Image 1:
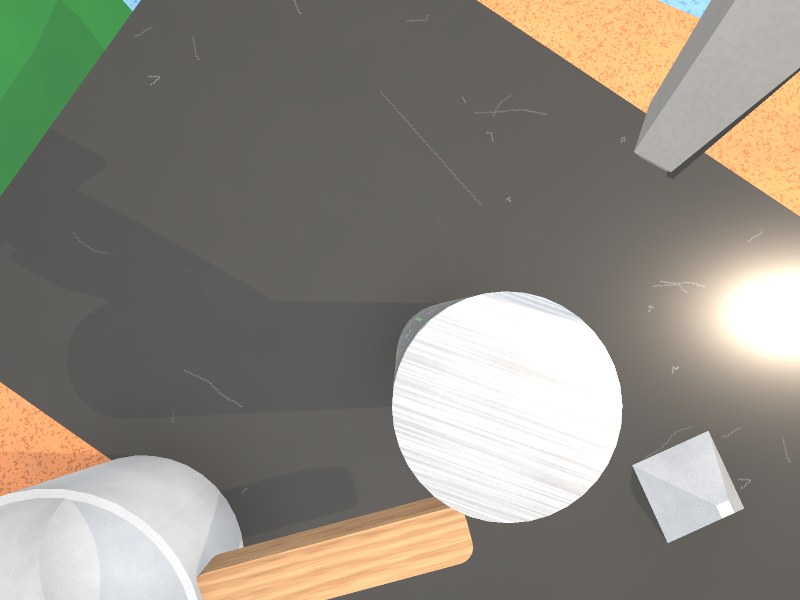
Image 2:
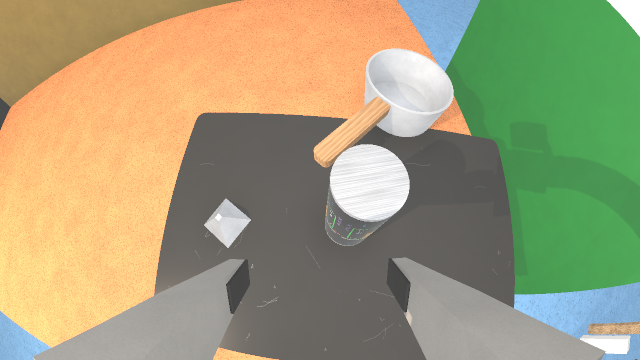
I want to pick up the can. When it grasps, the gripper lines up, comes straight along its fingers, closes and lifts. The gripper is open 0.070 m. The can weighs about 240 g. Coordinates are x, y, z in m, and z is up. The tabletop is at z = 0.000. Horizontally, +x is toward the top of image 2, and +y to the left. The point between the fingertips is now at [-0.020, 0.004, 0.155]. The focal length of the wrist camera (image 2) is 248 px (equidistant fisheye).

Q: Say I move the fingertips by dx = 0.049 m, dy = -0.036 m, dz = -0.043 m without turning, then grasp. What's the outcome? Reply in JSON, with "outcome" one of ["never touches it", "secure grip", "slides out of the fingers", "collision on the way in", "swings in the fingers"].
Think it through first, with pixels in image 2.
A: Open fingertips: [319, 204] and [414, 202]
Their height above the table: 0.112 m
Way in: clear.
The fingers overlap it by 0.027 m from their tips.
Width at the pads: 0.051 m
Once gripped, the pads press on it about 5° from head-on.
Weight: about 240 g
Center of mass: [356, 207]
The pads can hold that.
Answer: {"outcome": "secure grip"}

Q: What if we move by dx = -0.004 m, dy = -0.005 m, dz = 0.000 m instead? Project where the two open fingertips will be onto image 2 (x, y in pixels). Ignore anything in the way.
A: [257, 280] and [396, 278]

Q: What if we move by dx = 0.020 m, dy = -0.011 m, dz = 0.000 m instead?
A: [272, 234] and [405, 231]

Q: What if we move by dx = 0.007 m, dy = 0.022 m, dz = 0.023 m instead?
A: [191, 250] and [350, 255]

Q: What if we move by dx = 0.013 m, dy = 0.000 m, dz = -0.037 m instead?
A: [264, 253] and [371, 252]
